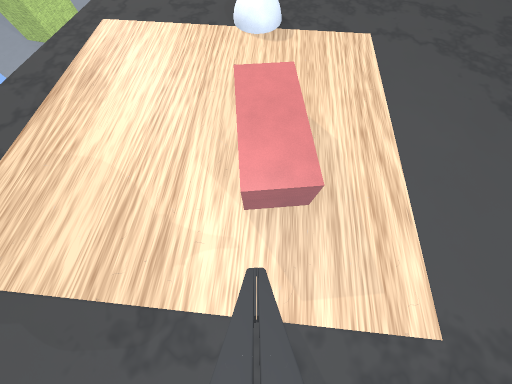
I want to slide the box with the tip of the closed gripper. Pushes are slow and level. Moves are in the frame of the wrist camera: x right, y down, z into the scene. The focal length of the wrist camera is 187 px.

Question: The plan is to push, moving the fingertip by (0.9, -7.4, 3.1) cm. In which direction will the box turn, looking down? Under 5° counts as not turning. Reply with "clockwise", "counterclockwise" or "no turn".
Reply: no turn
